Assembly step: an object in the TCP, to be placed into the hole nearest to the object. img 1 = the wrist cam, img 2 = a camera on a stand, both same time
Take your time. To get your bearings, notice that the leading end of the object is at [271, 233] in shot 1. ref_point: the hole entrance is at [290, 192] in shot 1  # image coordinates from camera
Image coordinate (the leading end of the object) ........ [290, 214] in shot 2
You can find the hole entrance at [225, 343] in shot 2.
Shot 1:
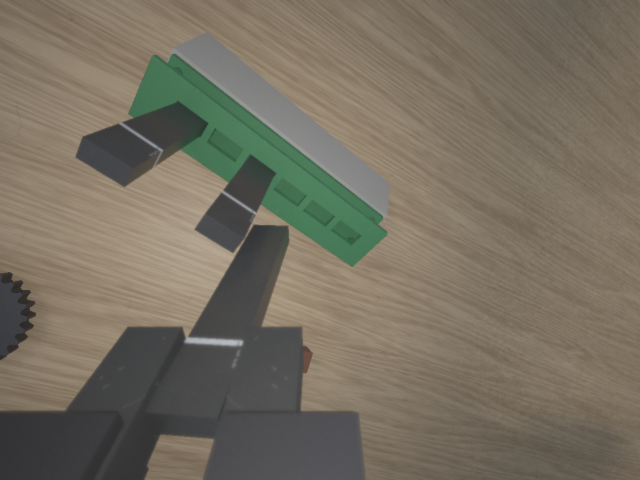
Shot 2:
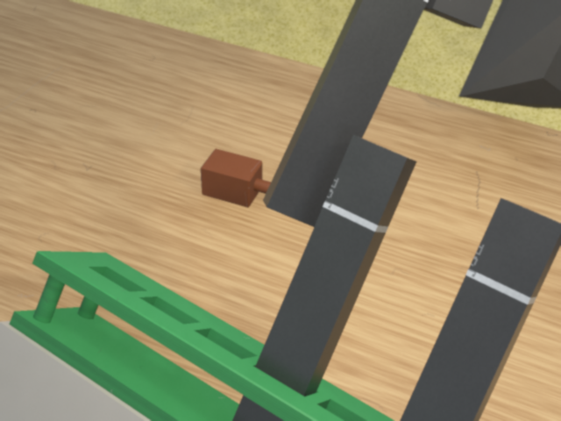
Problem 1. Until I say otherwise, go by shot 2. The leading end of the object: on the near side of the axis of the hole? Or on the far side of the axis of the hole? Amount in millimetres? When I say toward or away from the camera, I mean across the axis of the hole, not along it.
Far side, 3.1 mm

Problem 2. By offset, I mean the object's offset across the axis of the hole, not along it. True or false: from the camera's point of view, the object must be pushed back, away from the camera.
False

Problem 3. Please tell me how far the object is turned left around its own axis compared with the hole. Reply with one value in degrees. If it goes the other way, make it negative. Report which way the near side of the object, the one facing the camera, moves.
-38.7

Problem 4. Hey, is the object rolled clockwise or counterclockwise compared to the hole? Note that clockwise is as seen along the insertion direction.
Counterclockwise

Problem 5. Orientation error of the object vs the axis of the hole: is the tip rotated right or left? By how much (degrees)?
Left, 2.4 degrees

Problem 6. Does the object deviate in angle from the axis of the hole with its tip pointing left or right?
Left

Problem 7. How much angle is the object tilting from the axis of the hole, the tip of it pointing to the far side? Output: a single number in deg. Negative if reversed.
+2.2

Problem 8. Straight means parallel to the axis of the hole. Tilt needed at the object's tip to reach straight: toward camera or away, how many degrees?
Toward, 2.2°
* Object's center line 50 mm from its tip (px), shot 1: [233, 317]
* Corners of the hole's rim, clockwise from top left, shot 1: [282, 177], [307, 195], [297, 207], [272, 189]
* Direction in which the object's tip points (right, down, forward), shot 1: [0.08, -0.49, 0.87]
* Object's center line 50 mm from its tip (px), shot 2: [376, 32]
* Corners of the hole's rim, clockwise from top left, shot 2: [193, 330], [210, 328], [257, 355], [241, 359]
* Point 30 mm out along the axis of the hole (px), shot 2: [270, 236]
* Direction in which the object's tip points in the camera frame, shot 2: [-0.42, 0.89, 0.17]
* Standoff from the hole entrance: 36.6 mm
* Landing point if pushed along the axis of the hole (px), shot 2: [236, 343]
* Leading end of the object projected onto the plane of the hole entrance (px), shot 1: [284, 196]

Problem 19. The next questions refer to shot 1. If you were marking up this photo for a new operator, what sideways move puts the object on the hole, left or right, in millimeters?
Right, 2.2 mm

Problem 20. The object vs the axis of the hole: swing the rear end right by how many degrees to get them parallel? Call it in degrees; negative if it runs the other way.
+2.7
